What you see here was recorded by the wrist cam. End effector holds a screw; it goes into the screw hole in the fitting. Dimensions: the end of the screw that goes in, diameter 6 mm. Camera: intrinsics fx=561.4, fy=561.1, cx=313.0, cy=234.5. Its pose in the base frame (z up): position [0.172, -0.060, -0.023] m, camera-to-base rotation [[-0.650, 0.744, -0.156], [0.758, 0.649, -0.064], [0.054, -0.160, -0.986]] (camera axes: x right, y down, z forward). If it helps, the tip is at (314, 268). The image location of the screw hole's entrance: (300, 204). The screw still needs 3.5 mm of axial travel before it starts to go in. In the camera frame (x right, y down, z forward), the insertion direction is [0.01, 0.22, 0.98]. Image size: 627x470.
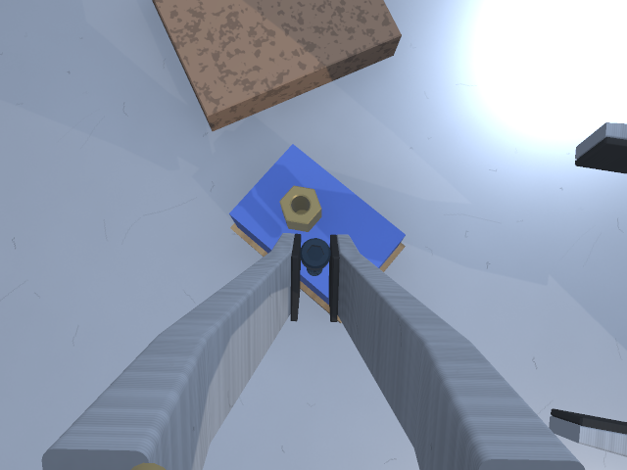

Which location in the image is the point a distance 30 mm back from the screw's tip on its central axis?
(315, 255)

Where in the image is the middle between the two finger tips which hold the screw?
(314, 262)

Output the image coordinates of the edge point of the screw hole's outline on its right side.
(309, 204)

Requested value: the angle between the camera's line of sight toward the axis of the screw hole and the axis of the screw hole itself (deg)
16°

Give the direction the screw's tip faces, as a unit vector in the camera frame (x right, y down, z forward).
[0.00, 0.19, 0.98]

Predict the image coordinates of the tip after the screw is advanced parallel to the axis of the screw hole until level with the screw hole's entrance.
(314, 269)

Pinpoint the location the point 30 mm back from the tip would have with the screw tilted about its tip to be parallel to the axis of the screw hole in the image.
(313, 253)

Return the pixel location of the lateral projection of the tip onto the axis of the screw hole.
(300, 201)

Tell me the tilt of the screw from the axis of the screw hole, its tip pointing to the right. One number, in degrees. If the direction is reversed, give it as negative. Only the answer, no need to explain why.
-1

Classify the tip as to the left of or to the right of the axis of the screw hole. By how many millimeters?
right, 5.4 mm

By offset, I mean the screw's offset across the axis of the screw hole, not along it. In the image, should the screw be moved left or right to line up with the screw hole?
Left

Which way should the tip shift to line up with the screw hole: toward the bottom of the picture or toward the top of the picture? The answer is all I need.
up

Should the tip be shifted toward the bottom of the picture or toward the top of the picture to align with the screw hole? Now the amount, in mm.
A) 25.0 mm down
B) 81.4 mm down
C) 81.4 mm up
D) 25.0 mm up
D

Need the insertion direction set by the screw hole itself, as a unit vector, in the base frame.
[0.00, 0.09, -1.00]

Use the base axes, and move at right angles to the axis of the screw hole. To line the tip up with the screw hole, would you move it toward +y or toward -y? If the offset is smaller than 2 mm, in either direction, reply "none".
-y

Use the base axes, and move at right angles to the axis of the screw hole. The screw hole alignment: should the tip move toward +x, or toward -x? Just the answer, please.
-x

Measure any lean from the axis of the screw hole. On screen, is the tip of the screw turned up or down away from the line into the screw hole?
up

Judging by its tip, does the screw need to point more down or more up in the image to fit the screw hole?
down

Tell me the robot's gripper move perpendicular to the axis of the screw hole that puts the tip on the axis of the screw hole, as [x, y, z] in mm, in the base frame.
[-15.5, -20.3, -1.8]
